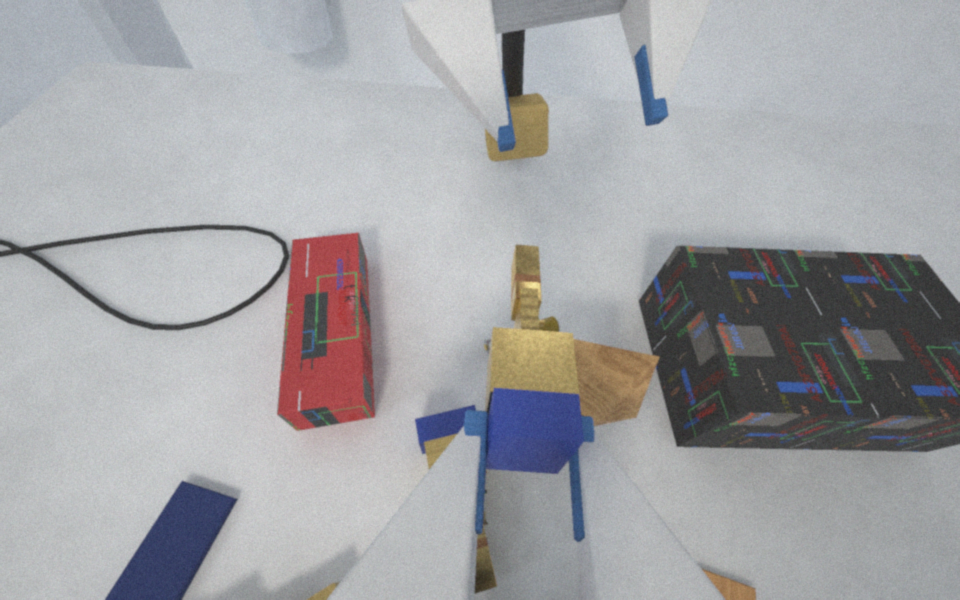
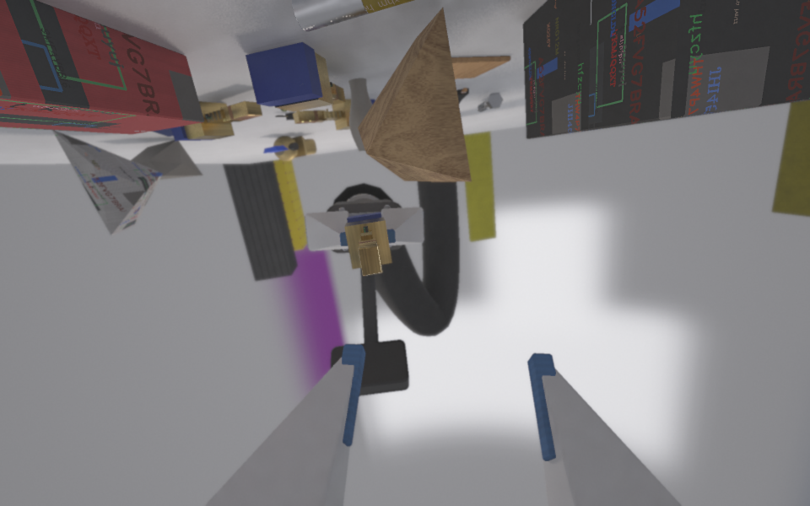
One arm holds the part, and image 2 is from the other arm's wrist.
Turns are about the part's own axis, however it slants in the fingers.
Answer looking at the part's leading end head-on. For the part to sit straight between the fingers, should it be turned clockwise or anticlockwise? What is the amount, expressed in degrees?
6 degrees clockwise
